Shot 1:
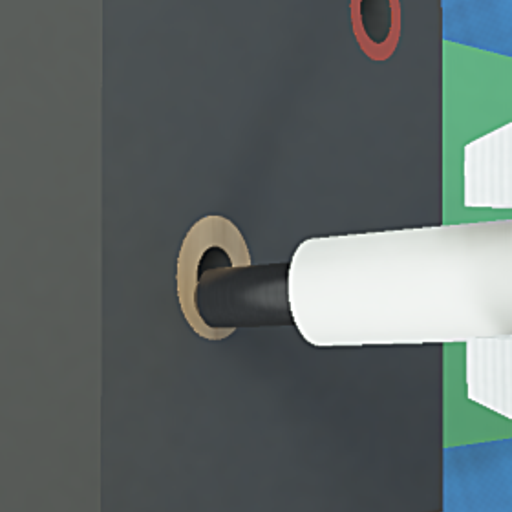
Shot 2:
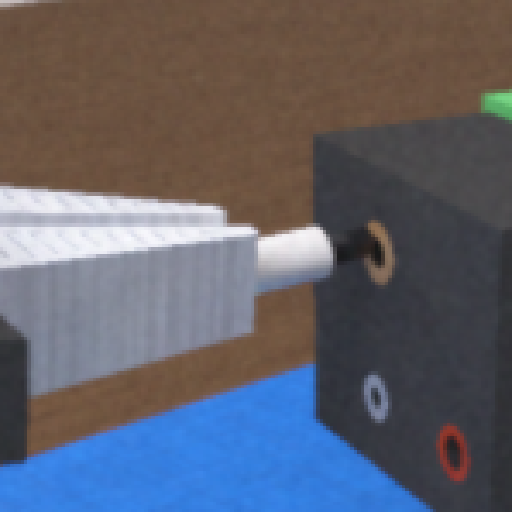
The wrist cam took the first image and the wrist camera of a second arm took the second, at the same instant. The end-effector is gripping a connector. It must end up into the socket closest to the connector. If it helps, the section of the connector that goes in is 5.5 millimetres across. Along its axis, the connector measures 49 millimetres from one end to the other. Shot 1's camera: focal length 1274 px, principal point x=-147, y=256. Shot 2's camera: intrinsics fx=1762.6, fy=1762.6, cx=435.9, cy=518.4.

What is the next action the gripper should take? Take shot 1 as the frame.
Tilt the connector's rear end 4° toward the bottom of the picture and 2° nearer to the camera, pivoting on its leading end. Shift the connector 2.0 mm toward the top of the picture and 1.8 mm further from the camera. Then guide it straight in.
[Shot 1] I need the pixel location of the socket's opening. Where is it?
x=215, y=277
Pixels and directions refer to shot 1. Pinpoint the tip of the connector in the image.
x=205, y=299
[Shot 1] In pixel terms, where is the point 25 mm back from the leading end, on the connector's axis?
x=486, y=281
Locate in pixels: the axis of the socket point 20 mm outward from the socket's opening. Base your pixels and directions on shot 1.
x=425, y=277
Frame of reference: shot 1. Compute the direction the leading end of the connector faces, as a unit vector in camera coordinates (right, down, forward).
[-0.66, 0.08, 0.75]
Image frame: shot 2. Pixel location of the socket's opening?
x=377, y=253
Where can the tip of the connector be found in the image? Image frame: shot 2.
x=371, y=240
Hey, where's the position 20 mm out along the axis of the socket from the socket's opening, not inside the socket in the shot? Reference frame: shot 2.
x=279, y=268
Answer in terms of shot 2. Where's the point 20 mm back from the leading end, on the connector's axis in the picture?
x=276, y=262
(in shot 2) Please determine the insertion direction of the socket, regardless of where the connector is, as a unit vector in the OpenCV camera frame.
[0.86, -0.21, 0.46]
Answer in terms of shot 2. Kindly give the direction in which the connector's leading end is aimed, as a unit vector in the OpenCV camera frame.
[0.83, -0.27, 0.49]
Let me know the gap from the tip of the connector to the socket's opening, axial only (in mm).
0.3 mm
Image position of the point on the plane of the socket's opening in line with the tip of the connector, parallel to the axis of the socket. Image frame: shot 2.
x=372, y=240
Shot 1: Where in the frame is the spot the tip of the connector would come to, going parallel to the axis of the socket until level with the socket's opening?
x=203, y=299
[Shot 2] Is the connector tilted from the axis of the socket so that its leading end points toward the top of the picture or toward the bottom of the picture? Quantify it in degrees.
Up, 3°
